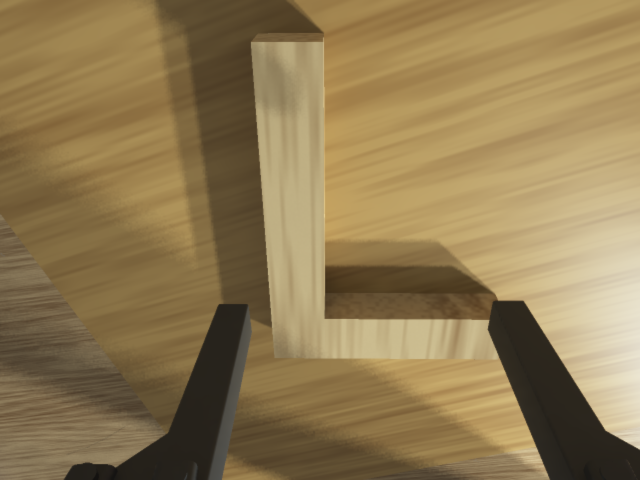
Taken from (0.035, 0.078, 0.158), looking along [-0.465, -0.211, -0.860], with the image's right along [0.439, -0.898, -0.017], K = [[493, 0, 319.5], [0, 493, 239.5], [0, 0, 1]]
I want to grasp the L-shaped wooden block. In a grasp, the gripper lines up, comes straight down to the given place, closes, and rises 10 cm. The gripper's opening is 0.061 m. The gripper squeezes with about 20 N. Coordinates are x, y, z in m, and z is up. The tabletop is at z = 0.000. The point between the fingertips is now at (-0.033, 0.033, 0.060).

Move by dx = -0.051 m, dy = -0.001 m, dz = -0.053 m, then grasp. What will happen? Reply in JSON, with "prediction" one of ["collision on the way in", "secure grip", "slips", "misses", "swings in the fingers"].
{"prediction": "collision on the way in"}

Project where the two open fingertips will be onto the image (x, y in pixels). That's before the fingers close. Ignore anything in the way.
(223, 321) and (377, 319)

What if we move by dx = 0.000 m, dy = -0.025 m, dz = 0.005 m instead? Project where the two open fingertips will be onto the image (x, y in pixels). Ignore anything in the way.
(336, 365) and (576, 363)

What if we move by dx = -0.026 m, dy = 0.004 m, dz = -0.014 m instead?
(213, 344) and (415, 342)

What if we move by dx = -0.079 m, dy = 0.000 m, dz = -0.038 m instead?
(189, 395) and (342, 394)

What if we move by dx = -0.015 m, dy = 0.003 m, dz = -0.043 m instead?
(243, 267) and (421, 264)

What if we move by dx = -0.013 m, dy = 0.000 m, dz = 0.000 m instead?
(231, 352) and (460, 350)

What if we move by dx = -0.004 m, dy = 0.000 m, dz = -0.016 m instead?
(252, 294) and (465, 291)
